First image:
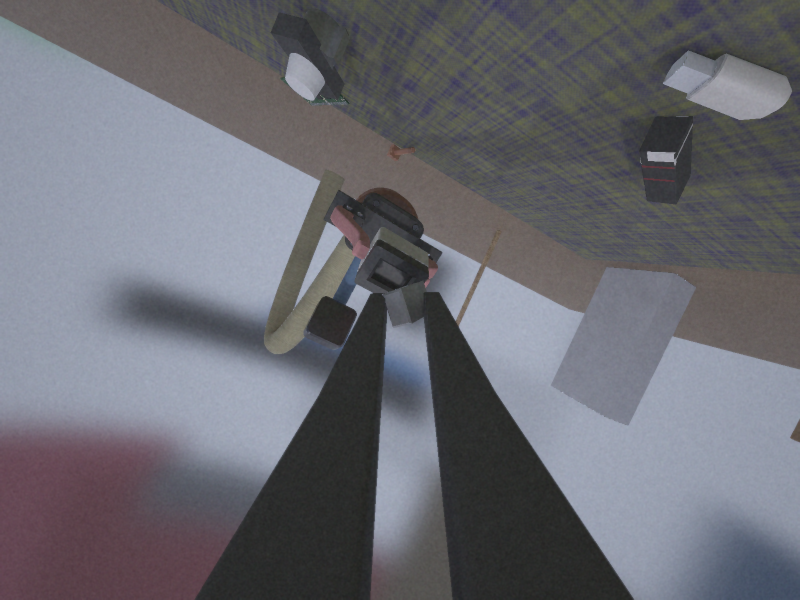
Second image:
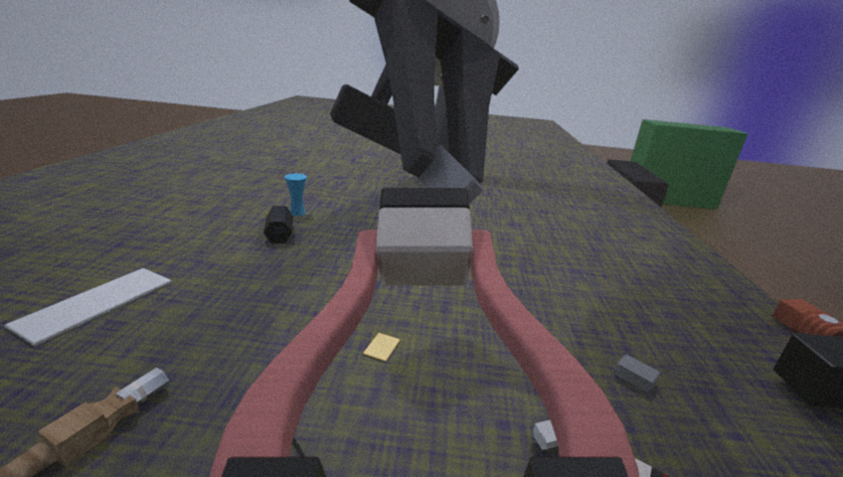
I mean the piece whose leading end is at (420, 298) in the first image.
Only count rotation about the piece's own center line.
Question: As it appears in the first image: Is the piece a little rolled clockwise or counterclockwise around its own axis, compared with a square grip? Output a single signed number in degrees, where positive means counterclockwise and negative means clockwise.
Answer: 18
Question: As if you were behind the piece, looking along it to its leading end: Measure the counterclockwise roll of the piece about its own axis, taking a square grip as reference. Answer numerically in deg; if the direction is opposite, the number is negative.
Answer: 18
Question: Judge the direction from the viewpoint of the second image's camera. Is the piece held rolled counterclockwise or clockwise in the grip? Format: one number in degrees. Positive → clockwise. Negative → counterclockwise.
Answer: 18
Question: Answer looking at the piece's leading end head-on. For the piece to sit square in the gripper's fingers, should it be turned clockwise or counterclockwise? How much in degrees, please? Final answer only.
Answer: Counterclockwise, 18°
